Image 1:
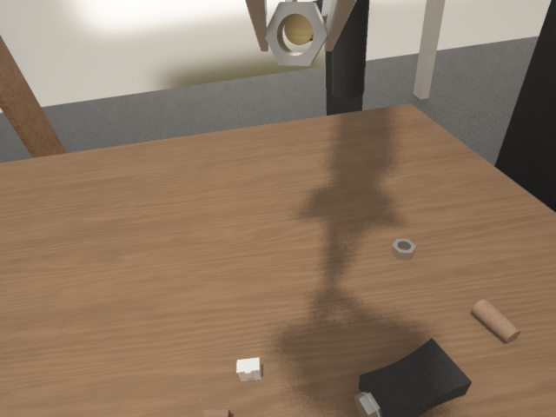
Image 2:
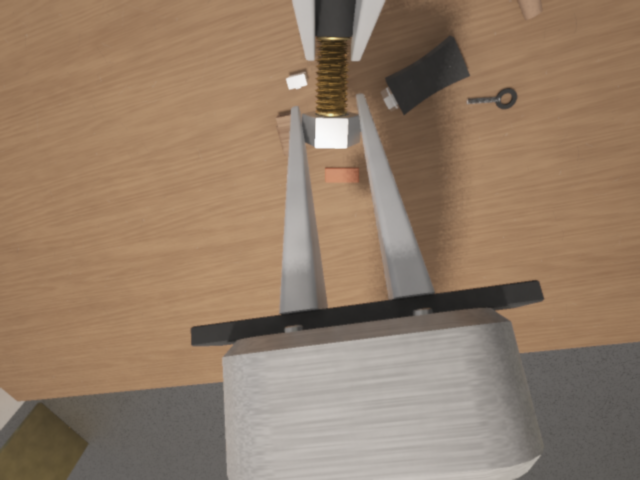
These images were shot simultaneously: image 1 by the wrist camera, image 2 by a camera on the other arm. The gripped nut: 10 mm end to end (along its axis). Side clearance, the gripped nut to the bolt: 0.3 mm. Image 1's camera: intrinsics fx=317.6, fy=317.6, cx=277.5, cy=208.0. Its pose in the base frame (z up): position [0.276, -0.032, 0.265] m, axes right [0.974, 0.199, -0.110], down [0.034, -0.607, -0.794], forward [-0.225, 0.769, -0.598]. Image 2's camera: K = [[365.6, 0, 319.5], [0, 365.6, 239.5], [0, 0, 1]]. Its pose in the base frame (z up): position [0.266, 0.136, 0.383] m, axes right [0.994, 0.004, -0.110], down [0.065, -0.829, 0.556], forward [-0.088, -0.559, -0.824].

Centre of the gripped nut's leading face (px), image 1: (299, 33)
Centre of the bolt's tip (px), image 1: (299, 27)
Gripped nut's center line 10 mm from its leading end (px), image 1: (294, 35)
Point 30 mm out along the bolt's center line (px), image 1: (283, 37)
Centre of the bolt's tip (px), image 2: (331, 113)
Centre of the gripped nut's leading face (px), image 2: (331, 113)
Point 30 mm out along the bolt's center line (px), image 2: (329, 190)
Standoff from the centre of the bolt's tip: 0.6 mm
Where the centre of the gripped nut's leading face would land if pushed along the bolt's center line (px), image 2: (331, 112)
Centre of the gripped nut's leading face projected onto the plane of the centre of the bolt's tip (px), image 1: (299, 33)
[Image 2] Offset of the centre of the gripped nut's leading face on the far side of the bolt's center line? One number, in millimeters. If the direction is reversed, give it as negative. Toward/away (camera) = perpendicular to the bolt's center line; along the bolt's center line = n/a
+1.9
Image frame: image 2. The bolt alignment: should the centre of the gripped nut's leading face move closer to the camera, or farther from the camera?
Closer
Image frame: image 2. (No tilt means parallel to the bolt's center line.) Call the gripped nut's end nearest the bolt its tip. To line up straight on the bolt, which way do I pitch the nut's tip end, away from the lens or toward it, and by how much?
Toward the lens, 3°
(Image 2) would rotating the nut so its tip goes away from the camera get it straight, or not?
no
